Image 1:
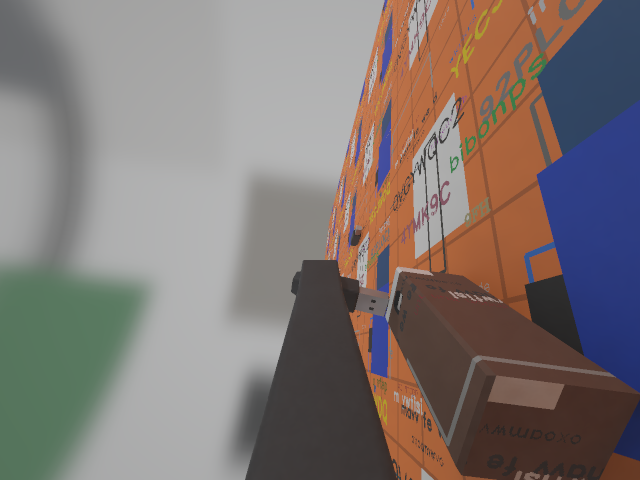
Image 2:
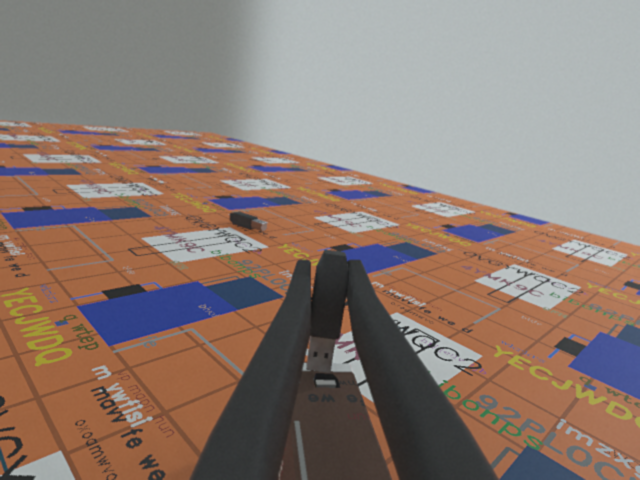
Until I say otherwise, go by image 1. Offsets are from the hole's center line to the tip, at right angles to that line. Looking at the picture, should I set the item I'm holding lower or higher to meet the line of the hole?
higher

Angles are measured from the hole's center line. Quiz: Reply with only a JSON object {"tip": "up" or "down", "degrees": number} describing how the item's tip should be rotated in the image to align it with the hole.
{"tip": "up", "degrees": 5}

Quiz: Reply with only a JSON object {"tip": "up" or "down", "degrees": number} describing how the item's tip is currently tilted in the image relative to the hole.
{"tip": "down", "degrees": 5}

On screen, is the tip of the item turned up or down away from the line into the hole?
down

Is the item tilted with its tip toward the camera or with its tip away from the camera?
It's tilted 7° with its tip toward the camera.

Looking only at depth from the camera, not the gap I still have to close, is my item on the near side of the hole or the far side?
It's on the far side.
